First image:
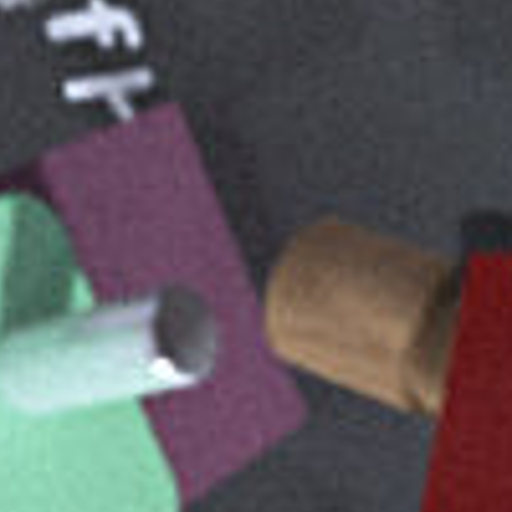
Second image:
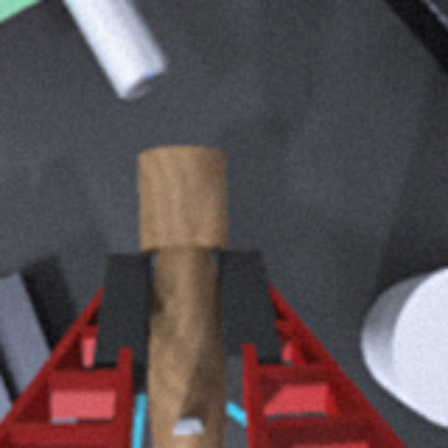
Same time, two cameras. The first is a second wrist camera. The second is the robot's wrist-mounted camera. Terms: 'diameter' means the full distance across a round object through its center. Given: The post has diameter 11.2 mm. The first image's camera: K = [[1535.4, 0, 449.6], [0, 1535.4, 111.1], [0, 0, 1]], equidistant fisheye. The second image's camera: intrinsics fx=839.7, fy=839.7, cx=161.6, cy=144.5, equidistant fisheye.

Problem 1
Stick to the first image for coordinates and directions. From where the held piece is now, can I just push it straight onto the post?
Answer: No. Tilt the held piece's rear end 28.3° up in the image and 2.6° towards the camera, pivoting on its leading end. Move the held piece 1.3 mm down in the image and 7.8 mm towards the camera. Then guide it straight on.

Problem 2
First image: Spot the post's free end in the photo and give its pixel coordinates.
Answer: [185, 333]

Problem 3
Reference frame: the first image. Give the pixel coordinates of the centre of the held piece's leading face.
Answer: [313, 289]

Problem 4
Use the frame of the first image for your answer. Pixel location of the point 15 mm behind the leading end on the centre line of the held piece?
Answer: [424, 332]

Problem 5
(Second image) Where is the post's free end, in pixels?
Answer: [148, 84]

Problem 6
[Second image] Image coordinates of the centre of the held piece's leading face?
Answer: [181, 155]

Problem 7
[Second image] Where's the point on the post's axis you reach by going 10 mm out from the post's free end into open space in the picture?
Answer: [175, 131]

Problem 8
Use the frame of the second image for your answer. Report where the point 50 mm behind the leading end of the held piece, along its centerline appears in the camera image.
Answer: [189, 423]

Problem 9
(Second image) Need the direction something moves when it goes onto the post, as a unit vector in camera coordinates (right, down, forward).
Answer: [-0.49, -0.86, 0.16]

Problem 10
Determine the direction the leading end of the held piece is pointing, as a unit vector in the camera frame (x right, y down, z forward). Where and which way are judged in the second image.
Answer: [-0.02, -0.97, 0.24]

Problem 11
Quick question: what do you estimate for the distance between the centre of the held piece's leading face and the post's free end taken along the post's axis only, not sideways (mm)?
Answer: 13.2 mm

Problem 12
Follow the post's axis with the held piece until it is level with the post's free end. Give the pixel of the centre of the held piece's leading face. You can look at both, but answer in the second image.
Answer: [147, 96]

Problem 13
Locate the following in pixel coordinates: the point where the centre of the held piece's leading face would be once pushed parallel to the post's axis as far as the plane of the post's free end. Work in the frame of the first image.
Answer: [231, 310]
